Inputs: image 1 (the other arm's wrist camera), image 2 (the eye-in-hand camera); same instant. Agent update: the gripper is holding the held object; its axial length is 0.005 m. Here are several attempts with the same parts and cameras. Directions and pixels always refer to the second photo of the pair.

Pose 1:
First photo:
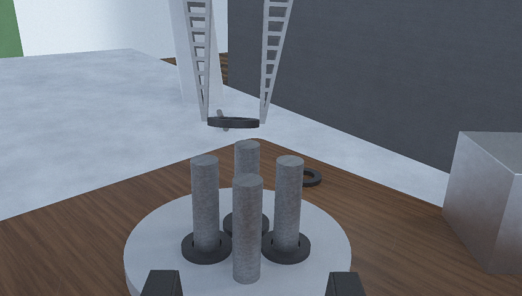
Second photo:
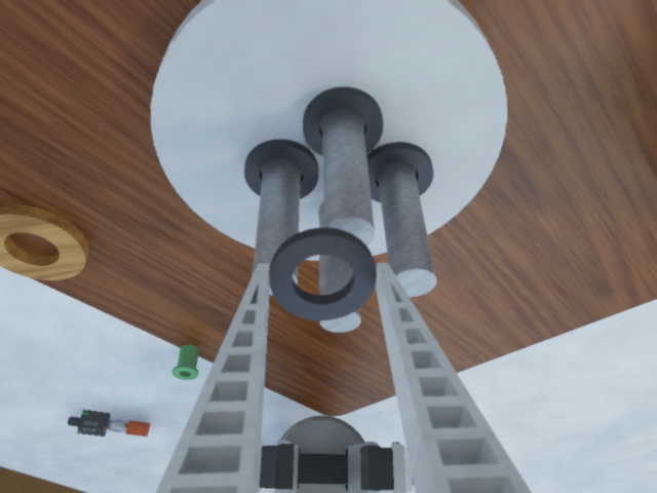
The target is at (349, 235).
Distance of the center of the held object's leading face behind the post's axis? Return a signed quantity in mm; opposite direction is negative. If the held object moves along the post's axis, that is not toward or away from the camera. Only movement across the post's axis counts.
1.8
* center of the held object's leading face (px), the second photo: (322, 271)

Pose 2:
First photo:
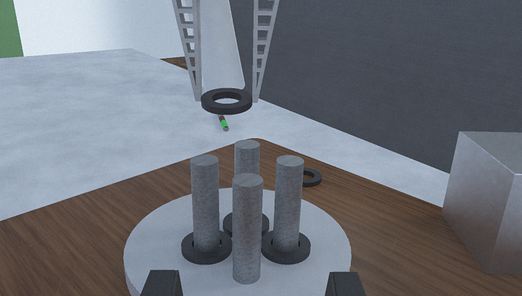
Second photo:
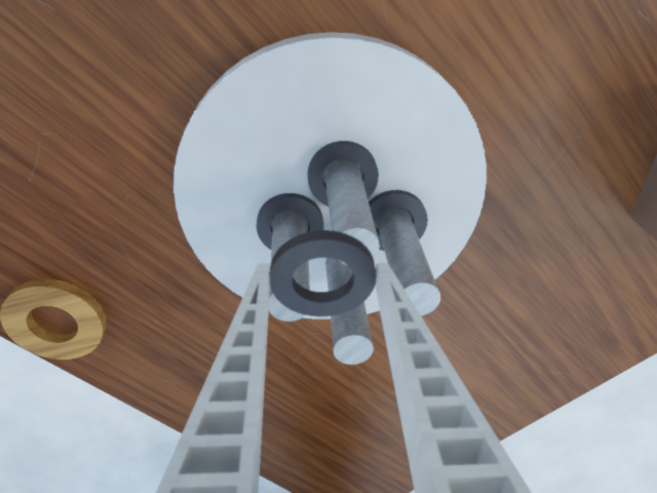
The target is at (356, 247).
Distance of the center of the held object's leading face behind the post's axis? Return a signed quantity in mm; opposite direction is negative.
-9.3
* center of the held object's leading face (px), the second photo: (322, 270)

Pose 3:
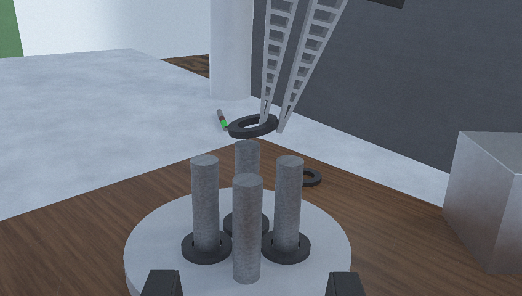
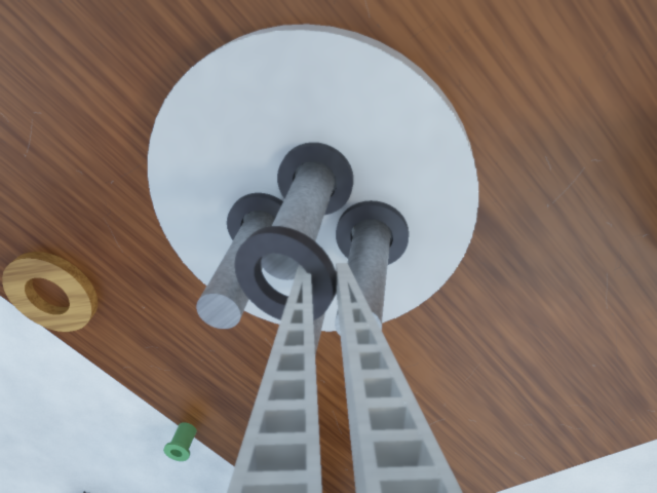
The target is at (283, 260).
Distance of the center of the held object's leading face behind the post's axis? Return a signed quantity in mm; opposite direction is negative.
-3.5
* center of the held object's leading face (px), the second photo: (288, 271)

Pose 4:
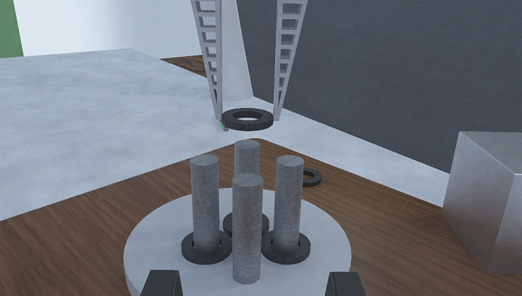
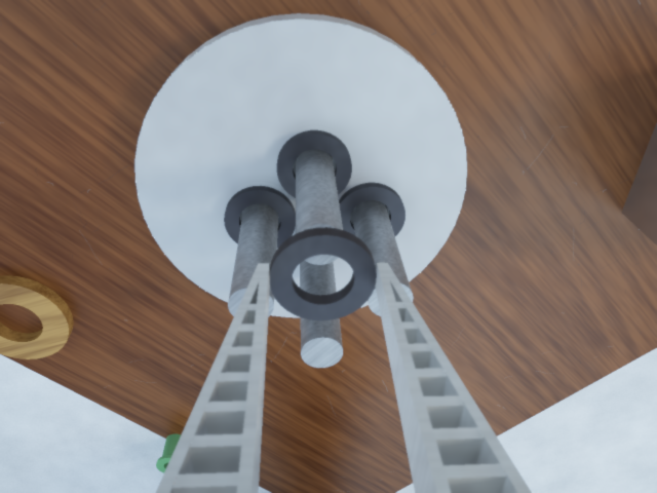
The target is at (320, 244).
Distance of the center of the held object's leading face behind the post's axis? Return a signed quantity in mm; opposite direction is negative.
0.0
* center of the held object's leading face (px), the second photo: (322, 271)

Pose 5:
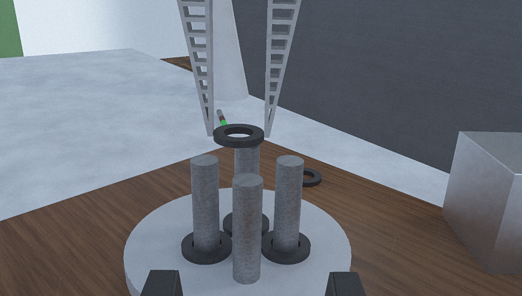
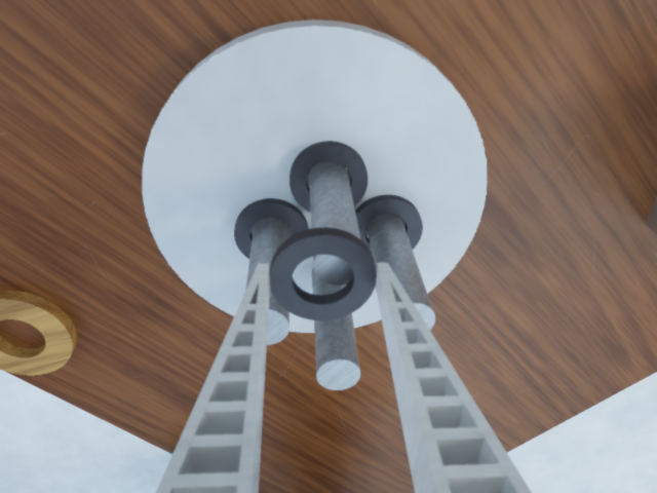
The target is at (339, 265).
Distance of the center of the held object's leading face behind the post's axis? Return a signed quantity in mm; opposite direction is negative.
-0.8
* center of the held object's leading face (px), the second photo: (322, 271)
